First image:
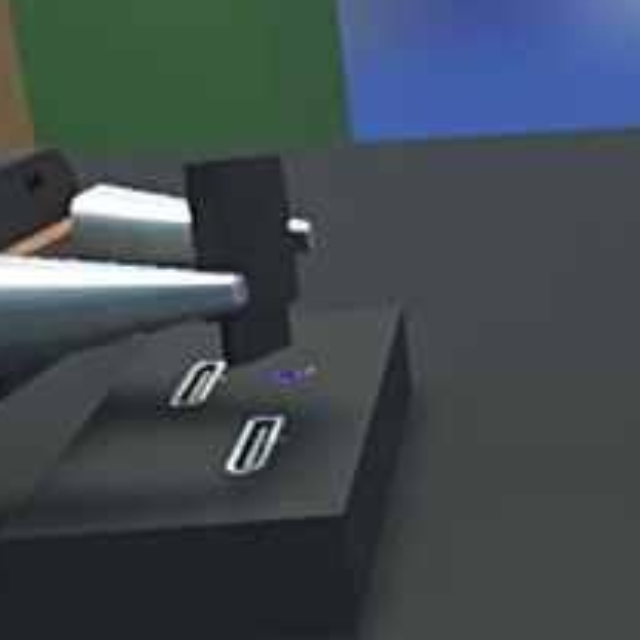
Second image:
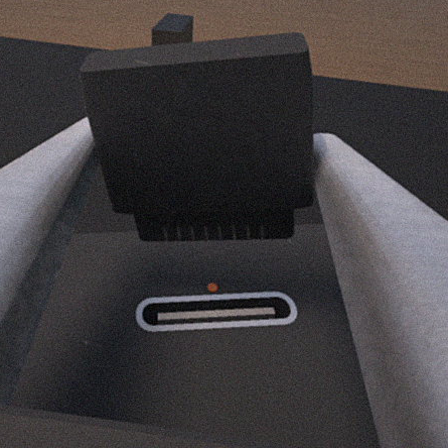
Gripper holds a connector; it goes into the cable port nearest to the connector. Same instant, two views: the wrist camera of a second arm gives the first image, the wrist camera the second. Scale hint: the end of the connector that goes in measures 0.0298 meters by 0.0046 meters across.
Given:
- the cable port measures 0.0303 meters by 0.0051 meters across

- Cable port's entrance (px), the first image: [255, 443]
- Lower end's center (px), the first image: [260, 356]
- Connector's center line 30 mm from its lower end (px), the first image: [239, 202]
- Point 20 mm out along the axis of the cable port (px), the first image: [240, 348]
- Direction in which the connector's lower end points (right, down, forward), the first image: [0.12, 0.96, 0.27]
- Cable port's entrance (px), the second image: [216, 310]
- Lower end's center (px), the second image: [214, 232]
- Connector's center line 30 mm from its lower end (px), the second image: [196, 97]
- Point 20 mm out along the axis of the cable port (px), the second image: [223, 236]
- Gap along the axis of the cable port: 18 mm
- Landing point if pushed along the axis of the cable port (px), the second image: [209, 296]
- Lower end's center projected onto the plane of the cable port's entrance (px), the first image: [272, 440]
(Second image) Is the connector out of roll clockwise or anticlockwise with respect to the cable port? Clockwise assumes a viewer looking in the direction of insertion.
Clockwise
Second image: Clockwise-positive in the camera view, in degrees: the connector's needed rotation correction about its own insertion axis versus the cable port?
-10°
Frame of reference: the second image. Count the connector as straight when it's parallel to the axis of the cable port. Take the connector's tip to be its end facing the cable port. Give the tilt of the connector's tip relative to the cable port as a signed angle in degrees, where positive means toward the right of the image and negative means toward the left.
+9°
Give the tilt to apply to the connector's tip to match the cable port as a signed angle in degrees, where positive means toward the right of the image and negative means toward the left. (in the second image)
-9°
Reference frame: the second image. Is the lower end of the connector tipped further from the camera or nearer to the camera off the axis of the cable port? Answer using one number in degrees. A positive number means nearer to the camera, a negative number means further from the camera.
-3
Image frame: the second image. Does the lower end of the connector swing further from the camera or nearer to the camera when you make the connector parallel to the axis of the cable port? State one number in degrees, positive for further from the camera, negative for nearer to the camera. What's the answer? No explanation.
-3
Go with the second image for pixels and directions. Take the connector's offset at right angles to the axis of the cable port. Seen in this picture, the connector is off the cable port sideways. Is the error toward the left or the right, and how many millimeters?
Toward the left, 2 mm
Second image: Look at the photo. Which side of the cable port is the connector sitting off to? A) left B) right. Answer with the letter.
A
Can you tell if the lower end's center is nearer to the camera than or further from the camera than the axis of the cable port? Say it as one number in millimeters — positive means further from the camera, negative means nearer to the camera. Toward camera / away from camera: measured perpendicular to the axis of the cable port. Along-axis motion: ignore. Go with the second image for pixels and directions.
3
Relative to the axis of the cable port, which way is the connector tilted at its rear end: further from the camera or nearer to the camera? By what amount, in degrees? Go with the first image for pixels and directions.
Further, 9 degrees
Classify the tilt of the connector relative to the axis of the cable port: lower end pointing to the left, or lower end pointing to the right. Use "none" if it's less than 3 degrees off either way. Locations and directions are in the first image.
none
